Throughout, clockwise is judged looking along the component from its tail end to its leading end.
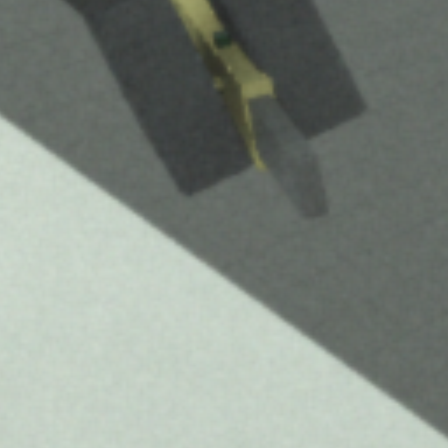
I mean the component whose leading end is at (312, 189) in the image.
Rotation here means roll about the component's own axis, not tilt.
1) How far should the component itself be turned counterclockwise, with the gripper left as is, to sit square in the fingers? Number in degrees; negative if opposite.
-14
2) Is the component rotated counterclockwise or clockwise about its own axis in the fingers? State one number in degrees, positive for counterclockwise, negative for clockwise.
14
